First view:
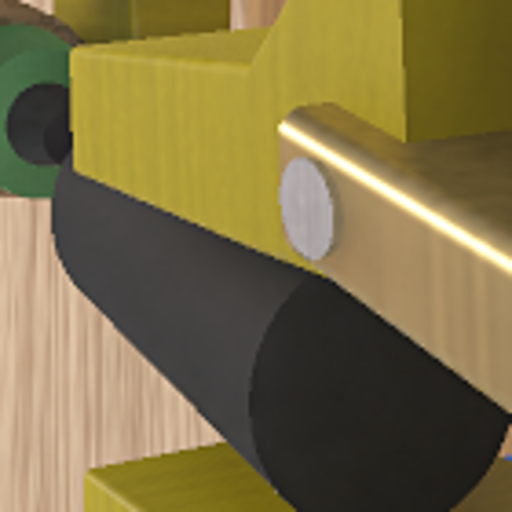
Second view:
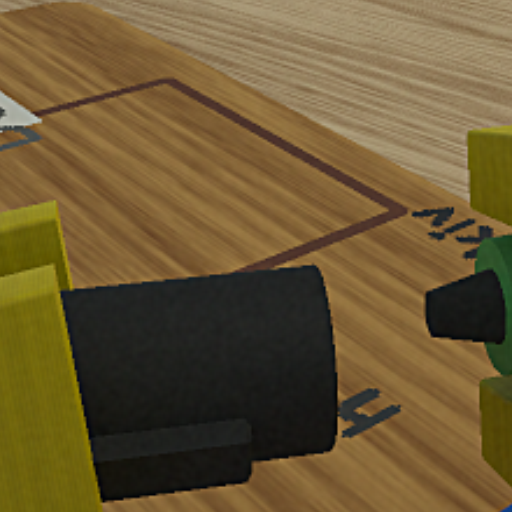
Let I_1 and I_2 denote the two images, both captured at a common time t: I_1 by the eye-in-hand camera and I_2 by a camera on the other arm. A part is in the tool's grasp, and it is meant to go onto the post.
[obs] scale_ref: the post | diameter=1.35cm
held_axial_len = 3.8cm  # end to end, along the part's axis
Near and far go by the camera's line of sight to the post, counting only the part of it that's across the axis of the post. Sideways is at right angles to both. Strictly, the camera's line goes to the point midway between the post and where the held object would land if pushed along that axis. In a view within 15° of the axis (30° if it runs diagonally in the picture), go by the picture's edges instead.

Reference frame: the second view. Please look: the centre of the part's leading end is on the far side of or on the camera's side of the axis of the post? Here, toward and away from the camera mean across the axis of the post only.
Far side
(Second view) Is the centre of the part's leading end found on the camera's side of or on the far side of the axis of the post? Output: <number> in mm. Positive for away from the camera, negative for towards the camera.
4.5
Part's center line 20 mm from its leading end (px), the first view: (260, 290)
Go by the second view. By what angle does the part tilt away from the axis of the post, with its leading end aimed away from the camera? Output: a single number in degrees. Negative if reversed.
-2
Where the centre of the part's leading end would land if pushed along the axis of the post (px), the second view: (421, 342)
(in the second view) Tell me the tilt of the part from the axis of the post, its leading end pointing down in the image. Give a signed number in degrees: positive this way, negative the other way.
1
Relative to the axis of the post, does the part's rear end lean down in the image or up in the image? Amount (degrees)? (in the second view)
1° up
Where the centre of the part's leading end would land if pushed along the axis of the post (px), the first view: (115, 180)
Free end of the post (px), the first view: (68, 138)
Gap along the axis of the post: 9.4 mm
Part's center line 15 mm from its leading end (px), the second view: (158, 375)
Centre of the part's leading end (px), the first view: (155, 207)
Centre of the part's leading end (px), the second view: (323, 355)
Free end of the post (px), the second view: (430, 314)
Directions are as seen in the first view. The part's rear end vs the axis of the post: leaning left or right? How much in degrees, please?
0°
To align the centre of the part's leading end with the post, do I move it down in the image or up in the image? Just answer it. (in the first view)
Up
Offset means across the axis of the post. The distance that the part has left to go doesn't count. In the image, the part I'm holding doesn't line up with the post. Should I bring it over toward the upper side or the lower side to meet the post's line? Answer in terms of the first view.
upper
